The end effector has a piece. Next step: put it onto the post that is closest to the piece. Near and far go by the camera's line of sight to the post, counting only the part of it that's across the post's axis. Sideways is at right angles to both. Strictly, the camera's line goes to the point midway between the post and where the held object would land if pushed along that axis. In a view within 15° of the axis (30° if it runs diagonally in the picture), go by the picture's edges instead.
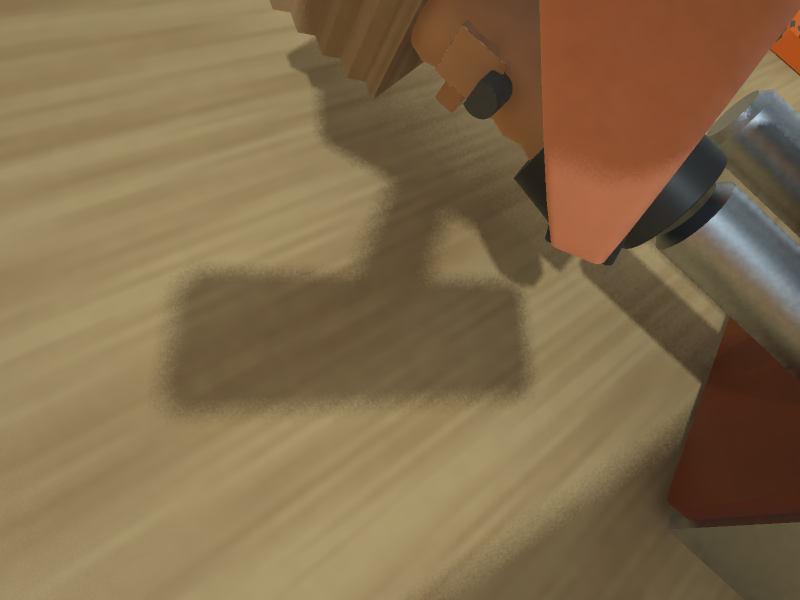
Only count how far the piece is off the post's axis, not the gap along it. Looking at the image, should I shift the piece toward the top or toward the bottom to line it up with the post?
Shift it toward the top of the image.
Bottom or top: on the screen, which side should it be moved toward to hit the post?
top
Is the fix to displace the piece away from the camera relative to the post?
Yes
